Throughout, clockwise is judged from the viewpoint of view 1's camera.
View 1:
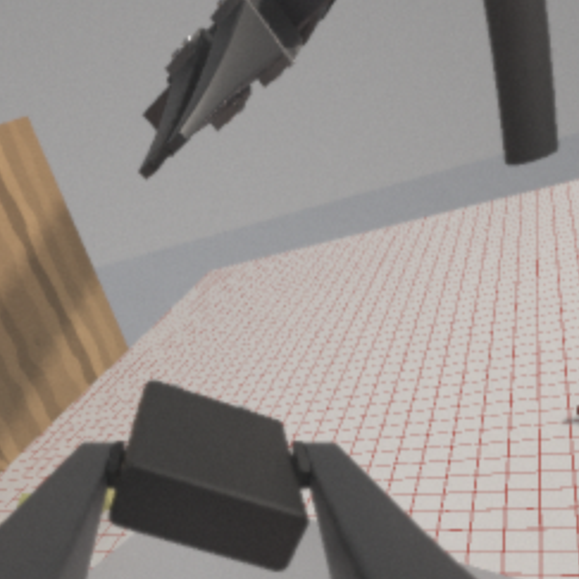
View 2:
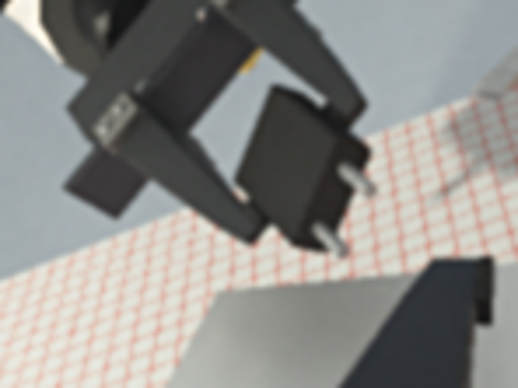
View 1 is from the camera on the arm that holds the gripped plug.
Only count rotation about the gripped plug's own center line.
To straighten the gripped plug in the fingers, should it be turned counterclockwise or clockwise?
Counterclockwise
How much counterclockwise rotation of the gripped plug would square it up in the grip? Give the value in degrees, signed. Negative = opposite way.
19
